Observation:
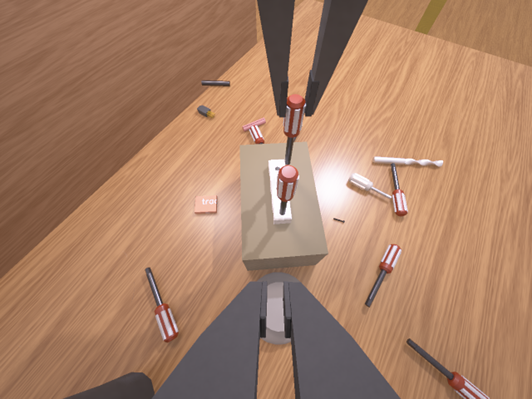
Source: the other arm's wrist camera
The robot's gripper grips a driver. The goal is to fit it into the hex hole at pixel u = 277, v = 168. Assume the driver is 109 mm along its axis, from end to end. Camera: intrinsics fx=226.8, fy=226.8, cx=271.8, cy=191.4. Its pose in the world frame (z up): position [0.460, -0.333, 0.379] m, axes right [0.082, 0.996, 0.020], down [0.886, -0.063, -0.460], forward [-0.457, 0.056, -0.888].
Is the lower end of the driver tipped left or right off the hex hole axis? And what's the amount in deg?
0 degrees
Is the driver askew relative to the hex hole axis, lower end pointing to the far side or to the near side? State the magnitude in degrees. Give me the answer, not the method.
0 degrees
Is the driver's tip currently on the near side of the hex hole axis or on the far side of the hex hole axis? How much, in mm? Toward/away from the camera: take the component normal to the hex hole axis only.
far side, 2.3 mm
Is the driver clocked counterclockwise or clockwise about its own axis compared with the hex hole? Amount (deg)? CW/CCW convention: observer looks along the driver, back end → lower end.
Unclear from this view: probably between 38 degrees clockwise and 10 degrees counterclockwise. A closer look or another angle would help.
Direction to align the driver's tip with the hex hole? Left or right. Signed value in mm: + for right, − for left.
-13.0
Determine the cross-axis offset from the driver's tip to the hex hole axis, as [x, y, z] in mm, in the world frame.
[-0.2, -13.2, 0.0]
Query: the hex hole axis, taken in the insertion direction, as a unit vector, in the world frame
[0.00, 0.00, -1.00]
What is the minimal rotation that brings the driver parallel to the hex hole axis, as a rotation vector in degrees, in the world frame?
[0, 0, 0]
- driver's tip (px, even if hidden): [287, 163]
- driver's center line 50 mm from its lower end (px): [290, 139]
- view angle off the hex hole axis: 33 degrees
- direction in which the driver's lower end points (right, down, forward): [-0.02, 0.46, 0.89]
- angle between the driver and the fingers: 0 degrees
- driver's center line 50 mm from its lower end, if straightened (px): [290, 139]
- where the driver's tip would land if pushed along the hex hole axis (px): [286, 168]
